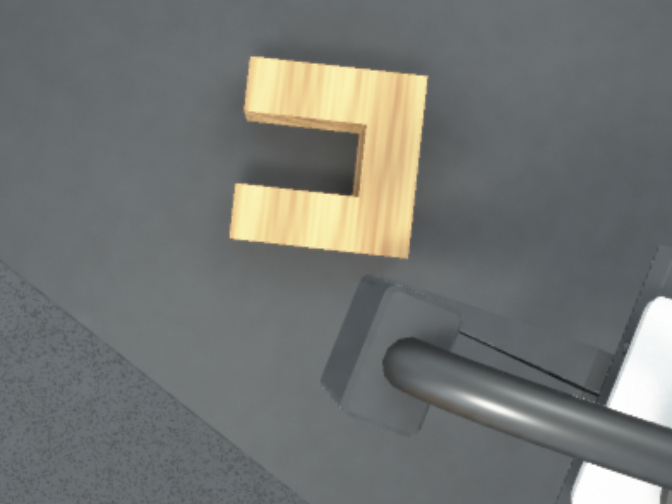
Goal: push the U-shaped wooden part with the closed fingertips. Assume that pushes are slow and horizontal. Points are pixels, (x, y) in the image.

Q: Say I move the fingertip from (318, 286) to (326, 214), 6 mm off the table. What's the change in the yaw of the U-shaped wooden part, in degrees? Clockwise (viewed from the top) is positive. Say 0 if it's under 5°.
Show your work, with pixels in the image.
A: In the image, it goes mostly up.
The center of mass is at (336, 161).
The push's line passes through the center of mass.
Pushing up, through the center of mass, slides it with almost no turn.
Answer: 0
